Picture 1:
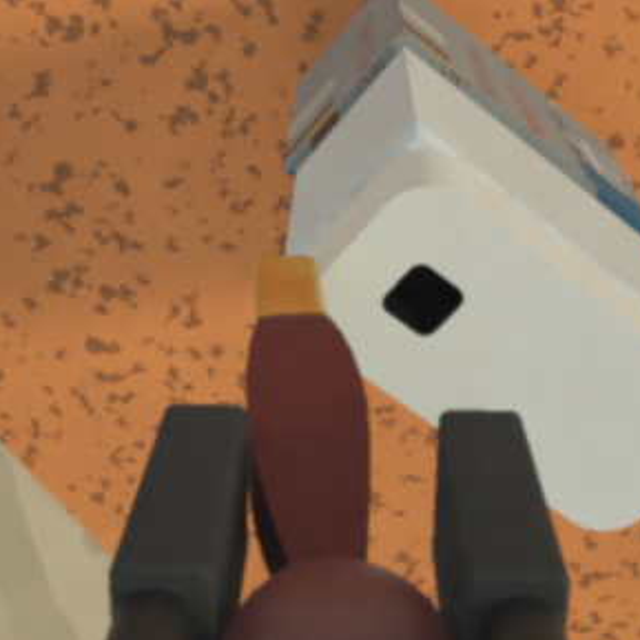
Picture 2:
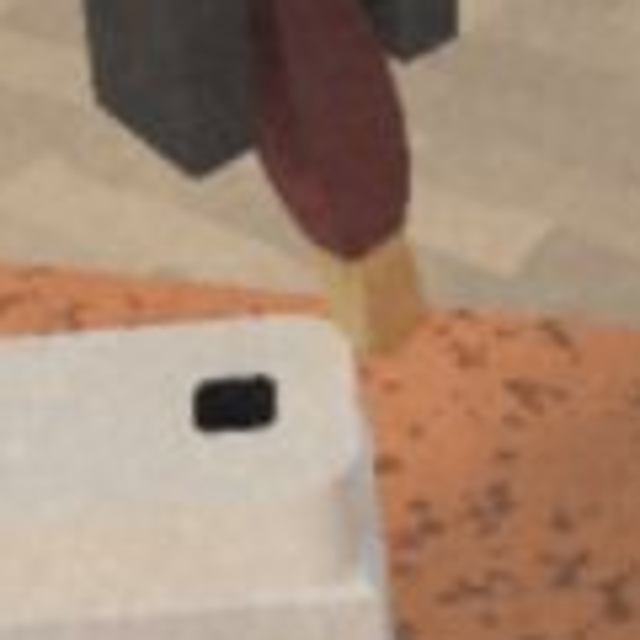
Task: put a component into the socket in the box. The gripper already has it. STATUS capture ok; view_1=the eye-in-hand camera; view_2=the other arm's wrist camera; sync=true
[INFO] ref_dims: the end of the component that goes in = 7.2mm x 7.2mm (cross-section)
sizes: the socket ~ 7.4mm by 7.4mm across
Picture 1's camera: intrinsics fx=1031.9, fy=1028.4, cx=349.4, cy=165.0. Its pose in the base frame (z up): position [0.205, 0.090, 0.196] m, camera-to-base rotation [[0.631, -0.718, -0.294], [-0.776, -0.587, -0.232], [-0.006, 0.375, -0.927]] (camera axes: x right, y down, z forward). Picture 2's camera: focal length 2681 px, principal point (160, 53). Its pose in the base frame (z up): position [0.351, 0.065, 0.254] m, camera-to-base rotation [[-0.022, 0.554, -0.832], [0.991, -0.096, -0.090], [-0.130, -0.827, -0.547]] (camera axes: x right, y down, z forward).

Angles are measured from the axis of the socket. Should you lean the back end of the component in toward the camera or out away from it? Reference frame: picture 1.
toward
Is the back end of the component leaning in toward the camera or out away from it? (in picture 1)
away
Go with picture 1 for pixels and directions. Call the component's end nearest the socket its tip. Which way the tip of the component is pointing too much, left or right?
It points too much to the left.
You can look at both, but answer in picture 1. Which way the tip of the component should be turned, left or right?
It should be turned to the right.
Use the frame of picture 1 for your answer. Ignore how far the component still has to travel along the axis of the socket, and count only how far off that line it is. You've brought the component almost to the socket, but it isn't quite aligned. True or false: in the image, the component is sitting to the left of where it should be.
True
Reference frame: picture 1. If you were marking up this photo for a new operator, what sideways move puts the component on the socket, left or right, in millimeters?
Right, 16 mm
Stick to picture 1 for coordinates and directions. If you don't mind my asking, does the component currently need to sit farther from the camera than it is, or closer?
farther
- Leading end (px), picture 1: (285, 282)
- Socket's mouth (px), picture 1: (422, 300)
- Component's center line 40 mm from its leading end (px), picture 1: (319, 546)
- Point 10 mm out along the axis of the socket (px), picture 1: (428, 347)
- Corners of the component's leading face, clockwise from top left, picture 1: (252, 255), (317, 253), (316, 307), (253, 310)
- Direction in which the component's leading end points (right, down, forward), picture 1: [-0.12, -0.41, 0.90]
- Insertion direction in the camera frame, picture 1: [0.01, -0.37, 0.93]
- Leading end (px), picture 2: (383, 326)
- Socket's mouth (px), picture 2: (235, 403)
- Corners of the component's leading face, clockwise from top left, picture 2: (330, 331), (386, 289), (437, 321), (379, 364)
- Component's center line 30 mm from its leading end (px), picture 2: (311, 76)
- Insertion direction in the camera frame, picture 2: [0.13, 0.83, 0.55]
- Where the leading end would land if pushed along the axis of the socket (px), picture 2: (384, 338)
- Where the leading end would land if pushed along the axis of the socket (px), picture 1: (286, 276)
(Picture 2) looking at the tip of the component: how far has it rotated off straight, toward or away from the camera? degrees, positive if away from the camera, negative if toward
+2°
